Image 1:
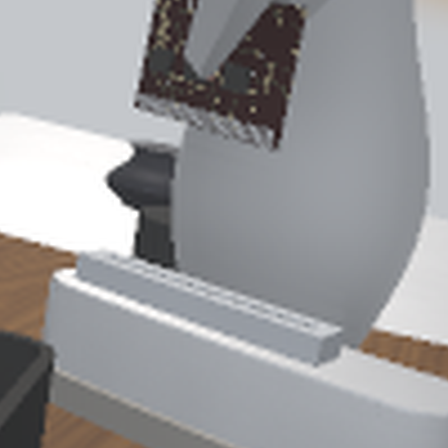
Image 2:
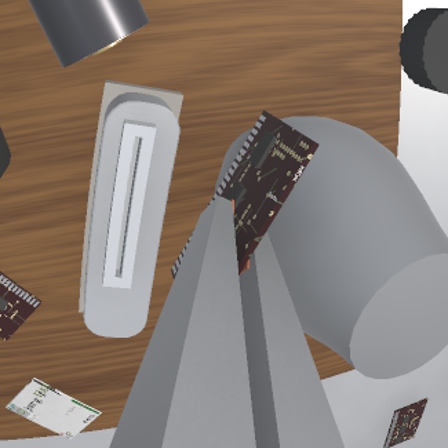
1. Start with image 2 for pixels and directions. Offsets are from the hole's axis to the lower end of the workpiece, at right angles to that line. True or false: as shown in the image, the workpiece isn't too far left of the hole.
True
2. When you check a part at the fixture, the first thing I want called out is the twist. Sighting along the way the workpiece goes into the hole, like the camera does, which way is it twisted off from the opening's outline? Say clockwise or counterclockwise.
clockwise
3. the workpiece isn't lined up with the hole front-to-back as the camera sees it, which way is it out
forward, toward the camera
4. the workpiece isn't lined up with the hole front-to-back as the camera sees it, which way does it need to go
back, away from the camera
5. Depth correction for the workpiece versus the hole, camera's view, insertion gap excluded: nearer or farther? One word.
farther
